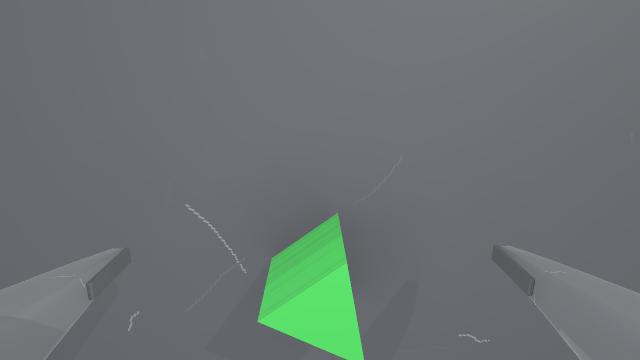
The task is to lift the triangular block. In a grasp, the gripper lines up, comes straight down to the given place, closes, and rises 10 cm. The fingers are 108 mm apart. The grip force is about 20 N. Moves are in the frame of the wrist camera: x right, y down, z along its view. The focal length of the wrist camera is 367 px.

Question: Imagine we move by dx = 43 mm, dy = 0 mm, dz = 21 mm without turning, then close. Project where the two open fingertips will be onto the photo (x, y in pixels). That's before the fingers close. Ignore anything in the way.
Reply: [283, 242] and [585, 240]

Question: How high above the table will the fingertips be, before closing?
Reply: 6 mm

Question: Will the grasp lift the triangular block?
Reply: No.

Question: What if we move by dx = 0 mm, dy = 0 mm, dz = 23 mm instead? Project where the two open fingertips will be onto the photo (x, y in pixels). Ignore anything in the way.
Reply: [163, 241] and [462, 239]

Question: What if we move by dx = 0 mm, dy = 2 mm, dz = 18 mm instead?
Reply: [157, 248] and [467, 246]
